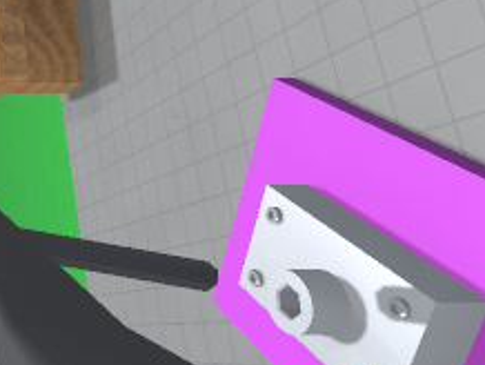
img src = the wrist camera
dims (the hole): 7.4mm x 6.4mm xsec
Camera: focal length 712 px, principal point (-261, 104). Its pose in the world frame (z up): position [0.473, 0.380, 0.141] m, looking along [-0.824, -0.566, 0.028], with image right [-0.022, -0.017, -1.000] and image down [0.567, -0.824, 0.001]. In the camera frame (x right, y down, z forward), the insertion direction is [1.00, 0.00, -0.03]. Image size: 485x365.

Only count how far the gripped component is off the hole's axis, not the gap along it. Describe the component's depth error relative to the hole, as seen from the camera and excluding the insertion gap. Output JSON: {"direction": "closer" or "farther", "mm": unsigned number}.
{"direction": "closer", "mm": 3.1}
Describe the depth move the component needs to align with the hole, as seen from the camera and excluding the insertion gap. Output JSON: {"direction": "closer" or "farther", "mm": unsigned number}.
{"direction": "farther", "mm": 3.1}
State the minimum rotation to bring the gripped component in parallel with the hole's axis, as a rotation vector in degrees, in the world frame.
[13, 1, 0]
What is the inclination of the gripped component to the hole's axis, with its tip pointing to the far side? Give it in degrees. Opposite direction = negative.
+9
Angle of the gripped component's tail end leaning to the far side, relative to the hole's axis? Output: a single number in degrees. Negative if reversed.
-9
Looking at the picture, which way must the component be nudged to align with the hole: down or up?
Down
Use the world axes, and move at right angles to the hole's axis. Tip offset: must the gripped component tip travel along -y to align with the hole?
Yes
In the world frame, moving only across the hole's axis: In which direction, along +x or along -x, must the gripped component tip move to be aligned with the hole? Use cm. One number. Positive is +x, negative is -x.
+0.19
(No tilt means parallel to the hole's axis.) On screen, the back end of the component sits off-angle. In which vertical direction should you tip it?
Down
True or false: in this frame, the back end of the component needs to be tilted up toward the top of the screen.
False
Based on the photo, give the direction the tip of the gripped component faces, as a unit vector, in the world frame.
[0.01, -0.22, -0.98]
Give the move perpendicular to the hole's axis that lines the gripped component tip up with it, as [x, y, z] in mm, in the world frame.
[1.9, -5.8, 0.0]
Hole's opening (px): (287, 301)
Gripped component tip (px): (209, 276)
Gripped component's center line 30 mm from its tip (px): (82, 254)
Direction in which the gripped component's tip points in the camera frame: [0.98, 0.19, 0.09]
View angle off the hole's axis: 55°
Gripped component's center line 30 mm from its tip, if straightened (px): (72, 276)
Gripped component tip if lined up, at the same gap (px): (204, 301)
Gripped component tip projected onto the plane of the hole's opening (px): (293, 277)
